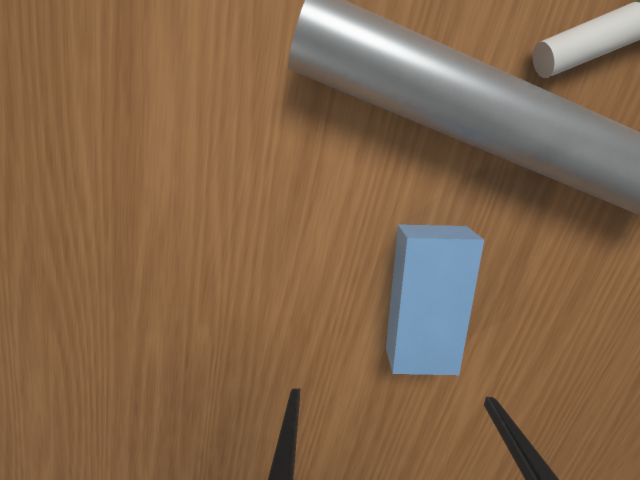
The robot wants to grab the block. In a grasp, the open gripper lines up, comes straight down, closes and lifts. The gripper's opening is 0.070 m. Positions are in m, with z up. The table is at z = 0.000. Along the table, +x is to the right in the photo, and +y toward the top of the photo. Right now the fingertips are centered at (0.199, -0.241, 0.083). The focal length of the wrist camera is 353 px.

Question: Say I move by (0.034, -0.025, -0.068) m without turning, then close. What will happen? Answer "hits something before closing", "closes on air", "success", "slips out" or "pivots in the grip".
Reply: success

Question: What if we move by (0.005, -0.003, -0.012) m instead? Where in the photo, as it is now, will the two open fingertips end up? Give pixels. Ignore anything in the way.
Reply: (314, 377) and (482, 385)

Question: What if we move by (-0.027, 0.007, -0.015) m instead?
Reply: (236, 352) and (406, 359)
